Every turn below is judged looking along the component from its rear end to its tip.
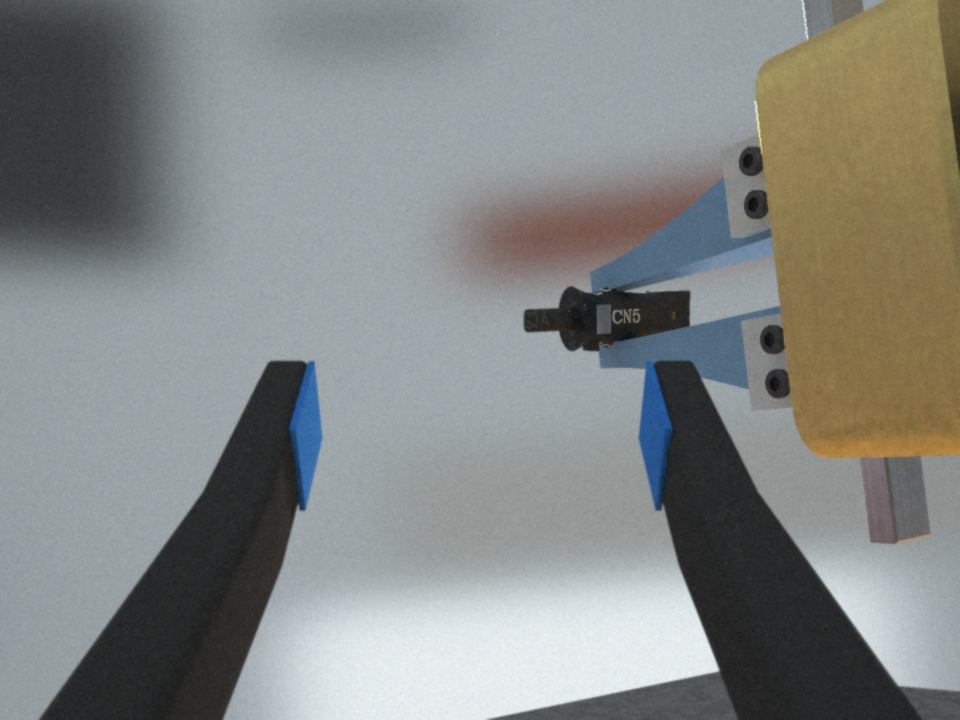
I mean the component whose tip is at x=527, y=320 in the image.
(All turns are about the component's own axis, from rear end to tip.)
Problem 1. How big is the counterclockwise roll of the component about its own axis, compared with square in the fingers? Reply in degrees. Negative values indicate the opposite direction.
+11
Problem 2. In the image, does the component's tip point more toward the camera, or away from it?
toward
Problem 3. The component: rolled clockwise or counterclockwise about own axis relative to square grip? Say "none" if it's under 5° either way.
counterclockwise
